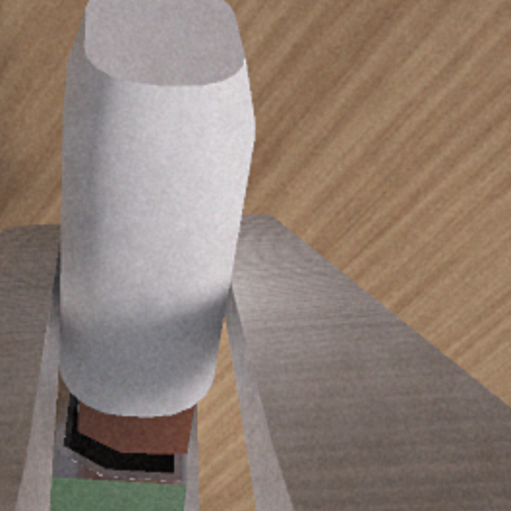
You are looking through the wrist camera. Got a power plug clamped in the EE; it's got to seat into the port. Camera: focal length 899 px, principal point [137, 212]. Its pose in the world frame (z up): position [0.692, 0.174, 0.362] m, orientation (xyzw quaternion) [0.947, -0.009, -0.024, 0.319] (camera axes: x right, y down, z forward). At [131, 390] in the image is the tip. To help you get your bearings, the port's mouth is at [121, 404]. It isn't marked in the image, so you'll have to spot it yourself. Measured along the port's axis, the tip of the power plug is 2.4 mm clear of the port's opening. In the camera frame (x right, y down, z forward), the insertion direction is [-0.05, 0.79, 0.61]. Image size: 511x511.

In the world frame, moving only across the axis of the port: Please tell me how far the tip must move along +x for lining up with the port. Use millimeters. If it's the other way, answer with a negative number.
-1.0

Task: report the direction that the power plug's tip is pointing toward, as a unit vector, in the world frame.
[-0.10, -1.00, -0.01]

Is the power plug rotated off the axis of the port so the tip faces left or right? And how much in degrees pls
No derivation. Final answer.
1 degree left

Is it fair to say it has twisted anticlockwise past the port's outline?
Yes

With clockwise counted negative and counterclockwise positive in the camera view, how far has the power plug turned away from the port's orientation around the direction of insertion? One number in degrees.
+4°

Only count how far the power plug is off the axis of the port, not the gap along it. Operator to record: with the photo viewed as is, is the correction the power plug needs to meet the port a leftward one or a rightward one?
Leftward

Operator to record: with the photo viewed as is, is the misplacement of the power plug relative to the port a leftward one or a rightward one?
Rightward

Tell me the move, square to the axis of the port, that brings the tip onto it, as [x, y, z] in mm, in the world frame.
[-1.0, 0.1, 0.1]

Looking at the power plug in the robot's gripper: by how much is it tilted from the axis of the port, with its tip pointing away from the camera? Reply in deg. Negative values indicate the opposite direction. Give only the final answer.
0

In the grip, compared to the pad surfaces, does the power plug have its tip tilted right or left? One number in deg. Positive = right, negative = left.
-6

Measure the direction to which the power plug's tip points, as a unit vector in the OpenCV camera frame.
[-0.06, 0.79, 0.61]

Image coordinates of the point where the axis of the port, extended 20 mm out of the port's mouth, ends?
[128, 276]

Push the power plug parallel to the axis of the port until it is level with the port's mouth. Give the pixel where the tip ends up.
[130, 404]

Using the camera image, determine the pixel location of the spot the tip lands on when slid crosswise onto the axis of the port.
[122, 390]
